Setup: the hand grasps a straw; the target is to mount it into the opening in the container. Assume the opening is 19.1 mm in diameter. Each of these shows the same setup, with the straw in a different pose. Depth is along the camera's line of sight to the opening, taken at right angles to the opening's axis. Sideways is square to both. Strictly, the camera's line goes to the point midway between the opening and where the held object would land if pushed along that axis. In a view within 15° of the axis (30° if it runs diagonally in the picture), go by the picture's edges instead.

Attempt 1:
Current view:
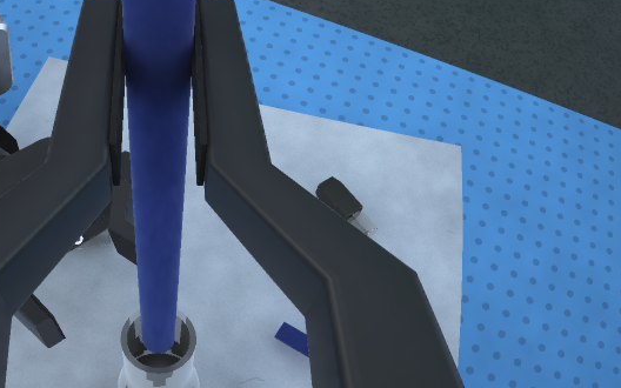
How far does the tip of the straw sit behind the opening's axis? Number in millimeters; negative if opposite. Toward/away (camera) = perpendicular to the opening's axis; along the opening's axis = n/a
0.0

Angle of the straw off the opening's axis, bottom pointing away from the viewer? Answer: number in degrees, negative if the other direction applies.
0.0

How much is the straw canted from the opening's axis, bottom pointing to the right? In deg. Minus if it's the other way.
0.0
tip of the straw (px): [158, 338]
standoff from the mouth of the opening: 0.2 mm

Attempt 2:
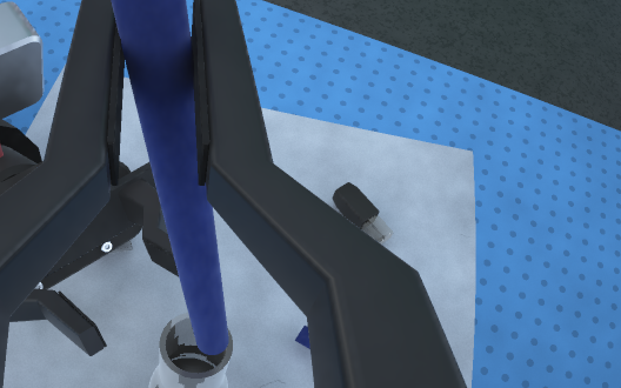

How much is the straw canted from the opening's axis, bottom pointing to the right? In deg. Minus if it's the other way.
7.6
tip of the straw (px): [212, 340]
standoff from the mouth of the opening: 6.7 mm

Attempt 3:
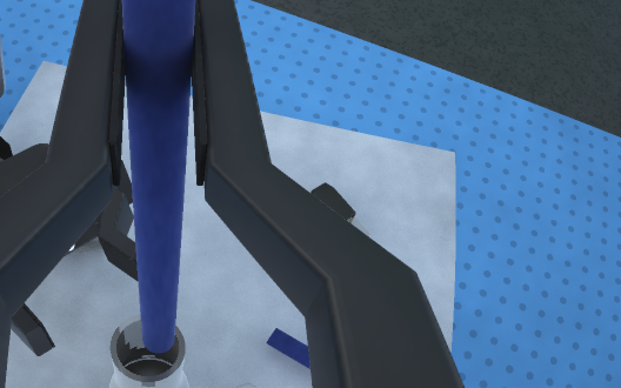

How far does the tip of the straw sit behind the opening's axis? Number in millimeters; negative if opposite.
2.1

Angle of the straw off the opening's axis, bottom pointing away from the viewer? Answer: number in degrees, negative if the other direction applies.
0.0

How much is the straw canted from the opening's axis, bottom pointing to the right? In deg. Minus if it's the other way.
0.3
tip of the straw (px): [158, 338]
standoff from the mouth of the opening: 2.4 mm

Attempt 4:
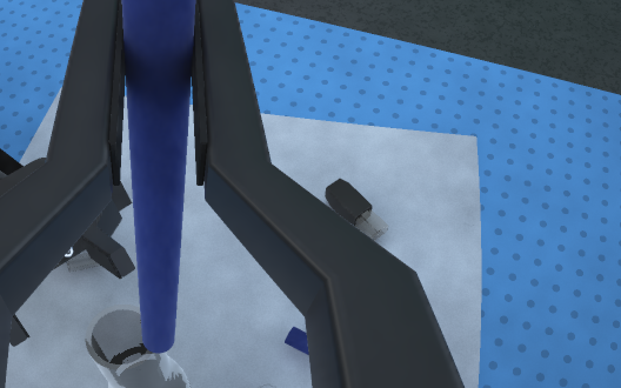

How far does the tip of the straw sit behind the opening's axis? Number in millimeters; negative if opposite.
-6.4

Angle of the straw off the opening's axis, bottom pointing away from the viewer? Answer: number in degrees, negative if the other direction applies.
5.7

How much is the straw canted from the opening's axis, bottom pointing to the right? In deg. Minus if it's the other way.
-5.9
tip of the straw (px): [158, 338]
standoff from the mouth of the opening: 2.4 mm

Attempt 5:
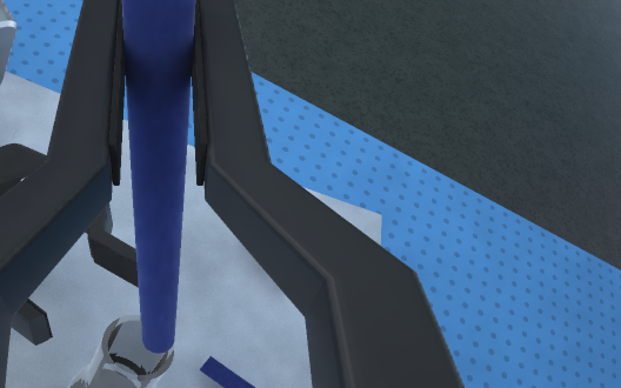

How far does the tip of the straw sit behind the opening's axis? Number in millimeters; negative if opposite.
2.7

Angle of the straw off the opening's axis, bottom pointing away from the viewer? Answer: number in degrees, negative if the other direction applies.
10.4

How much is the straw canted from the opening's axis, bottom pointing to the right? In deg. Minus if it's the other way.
10.1
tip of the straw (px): [158, 338]
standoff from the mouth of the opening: 6.9 mm

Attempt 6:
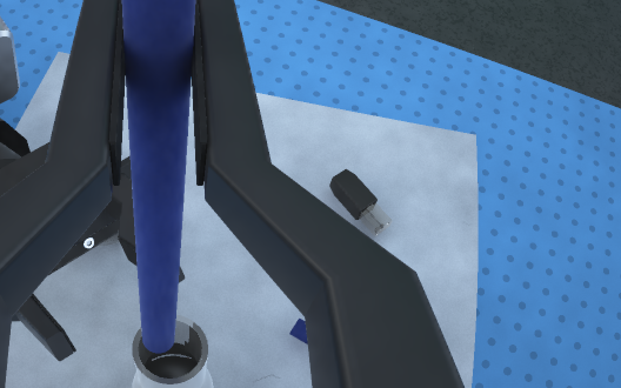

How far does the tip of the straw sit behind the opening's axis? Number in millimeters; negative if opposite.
3.5

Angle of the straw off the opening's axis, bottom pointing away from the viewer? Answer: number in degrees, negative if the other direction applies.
-1.6

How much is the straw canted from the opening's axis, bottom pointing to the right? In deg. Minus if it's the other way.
-1.9
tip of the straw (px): [158, 338]
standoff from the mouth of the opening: 0.4 mm

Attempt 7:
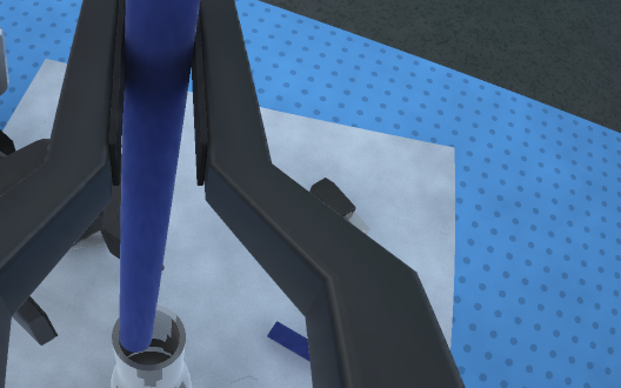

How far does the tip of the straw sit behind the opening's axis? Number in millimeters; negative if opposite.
-1.5

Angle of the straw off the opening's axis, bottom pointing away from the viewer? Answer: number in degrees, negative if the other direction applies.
0.3

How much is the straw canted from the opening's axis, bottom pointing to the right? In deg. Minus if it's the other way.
-3.2
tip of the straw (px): [135, 337]
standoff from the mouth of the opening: 4.3 mm

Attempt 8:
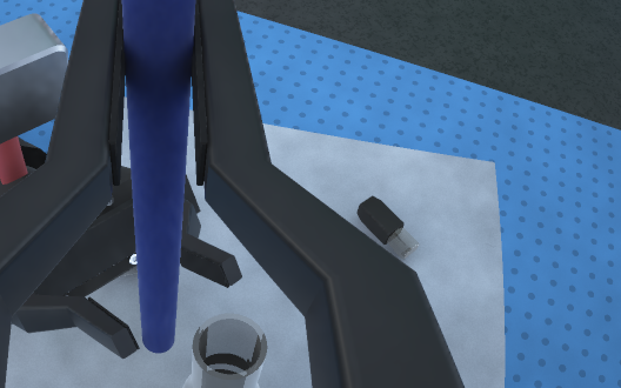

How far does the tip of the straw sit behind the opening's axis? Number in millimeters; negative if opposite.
0.6

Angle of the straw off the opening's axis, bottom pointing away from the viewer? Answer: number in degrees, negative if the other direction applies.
3.8

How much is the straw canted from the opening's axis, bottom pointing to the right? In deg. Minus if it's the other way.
-2.1
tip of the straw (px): [158, 338]
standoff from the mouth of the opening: 3.0 mm
